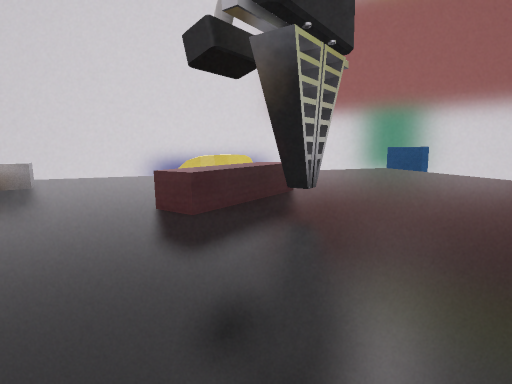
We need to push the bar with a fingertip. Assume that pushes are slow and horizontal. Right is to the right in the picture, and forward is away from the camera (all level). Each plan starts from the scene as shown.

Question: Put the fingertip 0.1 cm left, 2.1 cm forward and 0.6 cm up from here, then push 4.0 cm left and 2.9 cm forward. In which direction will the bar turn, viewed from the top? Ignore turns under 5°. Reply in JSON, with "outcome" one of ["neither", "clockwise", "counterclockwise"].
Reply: {"outcome": "counterclockwise"}

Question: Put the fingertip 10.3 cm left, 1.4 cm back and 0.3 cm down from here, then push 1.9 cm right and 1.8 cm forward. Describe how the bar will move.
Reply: It slides along with almost no turn.

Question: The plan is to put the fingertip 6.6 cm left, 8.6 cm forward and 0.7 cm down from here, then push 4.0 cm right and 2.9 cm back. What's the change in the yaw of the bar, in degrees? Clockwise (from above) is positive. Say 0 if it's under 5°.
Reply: 28

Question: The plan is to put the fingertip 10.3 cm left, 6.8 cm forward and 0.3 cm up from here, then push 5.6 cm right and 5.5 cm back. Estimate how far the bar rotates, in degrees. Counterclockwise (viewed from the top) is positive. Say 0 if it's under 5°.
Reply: 35

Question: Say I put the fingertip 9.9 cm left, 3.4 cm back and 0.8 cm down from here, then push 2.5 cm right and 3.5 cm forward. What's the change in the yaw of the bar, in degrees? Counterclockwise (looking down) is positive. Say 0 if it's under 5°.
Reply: 0
